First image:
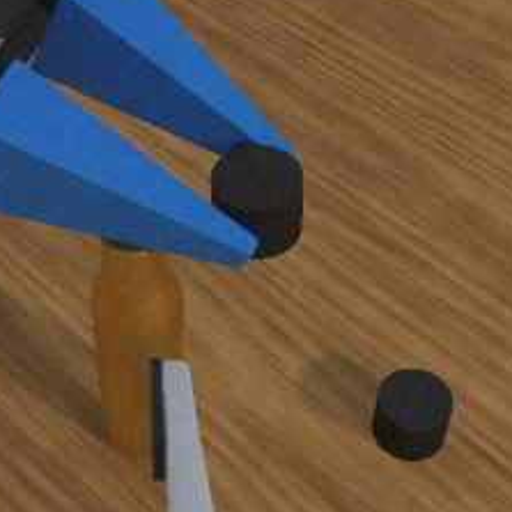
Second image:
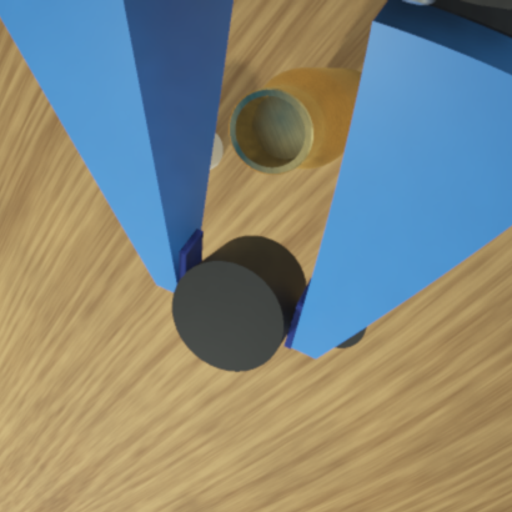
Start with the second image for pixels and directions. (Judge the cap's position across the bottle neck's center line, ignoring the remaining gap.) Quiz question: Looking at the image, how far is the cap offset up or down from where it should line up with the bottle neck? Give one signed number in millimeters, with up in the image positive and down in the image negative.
-36.0 mm
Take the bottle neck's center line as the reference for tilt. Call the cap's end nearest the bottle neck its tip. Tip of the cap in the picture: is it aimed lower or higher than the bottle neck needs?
lower
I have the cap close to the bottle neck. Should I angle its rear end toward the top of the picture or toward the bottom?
Bottom
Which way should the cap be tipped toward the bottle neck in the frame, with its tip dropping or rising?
rising
